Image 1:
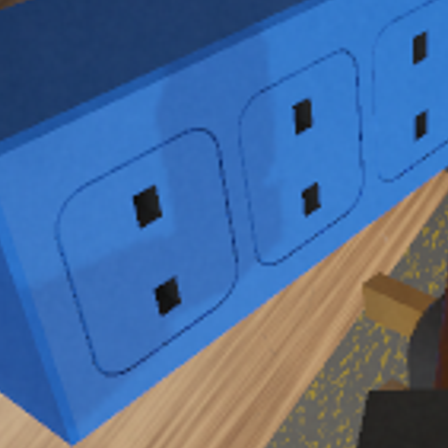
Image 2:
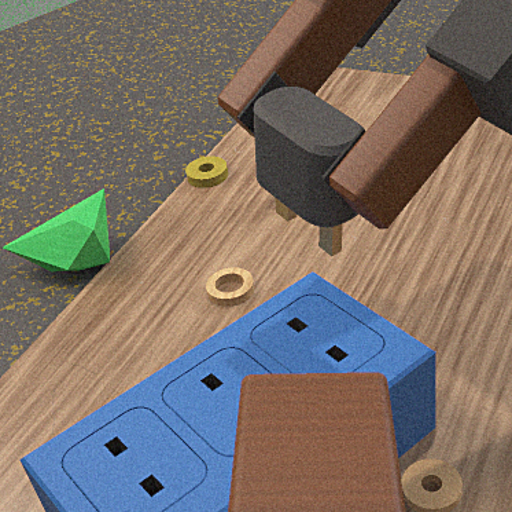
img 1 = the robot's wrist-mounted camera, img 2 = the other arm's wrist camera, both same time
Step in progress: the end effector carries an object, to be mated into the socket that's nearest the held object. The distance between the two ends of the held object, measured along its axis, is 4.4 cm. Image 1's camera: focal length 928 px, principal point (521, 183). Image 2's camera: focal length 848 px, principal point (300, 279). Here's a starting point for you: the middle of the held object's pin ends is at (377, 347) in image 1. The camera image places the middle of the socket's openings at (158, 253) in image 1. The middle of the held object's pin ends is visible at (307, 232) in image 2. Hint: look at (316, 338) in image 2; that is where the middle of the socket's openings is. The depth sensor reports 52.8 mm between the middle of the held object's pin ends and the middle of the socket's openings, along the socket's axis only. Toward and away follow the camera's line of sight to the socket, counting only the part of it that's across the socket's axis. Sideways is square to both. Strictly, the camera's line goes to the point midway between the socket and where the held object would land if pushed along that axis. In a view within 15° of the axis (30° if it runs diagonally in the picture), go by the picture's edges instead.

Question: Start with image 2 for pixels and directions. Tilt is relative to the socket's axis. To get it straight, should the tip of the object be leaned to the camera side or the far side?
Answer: Lean it 4° to the camera side.
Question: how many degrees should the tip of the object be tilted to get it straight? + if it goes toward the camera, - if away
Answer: +4°
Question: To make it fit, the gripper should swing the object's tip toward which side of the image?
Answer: Right
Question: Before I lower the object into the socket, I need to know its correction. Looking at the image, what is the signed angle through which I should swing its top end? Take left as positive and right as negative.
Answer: 6°
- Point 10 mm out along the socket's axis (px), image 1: (194, 274)
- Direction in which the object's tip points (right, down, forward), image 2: [0.00, 0.73, 0.69]
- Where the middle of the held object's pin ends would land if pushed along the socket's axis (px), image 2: (321, 348)
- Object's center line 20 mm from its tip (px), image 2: (308, 182)
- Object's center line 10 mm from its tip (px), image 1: (423, 370)
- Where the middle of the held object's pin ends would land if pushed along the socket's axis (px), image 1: (162, 226)
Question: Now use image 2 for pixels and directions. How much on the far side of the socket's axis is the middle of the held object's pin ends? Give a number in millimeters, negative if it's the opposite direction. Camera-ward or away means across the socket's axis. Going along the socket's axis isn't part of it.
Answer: -5.3
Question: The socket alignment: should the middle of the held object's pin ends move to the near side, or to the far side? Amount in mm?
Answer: 5.3 mm to the far side
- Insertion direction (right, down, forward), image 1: [-0.83, -0.35, 0.42]
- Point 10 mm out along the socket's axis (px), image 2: (314, 318)
